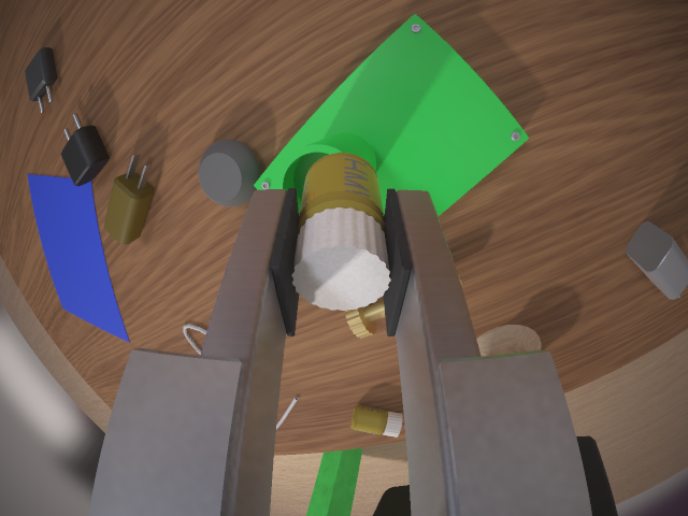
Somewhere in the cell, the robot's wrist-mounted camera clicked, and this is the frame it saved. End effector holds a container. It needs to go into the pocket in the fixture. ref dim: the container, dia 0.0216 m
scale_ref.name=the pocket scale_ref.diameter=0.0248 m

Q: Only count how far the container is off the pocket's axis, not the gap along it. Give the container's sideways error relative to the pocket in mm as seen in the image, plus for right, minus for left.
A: +9.0 mm
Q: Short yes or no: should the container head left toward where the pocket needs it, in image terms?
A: Yes
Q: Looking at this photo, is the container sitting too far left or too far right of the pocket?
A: It's sitting too far right.
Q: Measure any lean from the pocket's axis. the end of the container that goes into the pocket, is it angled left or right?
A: left
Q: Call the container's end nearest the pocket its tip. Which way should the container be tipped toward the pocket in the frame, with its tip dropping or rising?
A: dropping
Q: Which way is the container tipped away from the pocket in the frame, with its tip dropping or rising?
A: rising
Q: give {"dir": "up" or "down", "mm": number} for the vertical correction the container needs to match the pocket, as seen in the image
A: {"dir": "down", "mm": 4.3}
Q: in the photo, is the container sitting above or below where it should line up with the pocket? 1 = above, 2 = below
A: 1
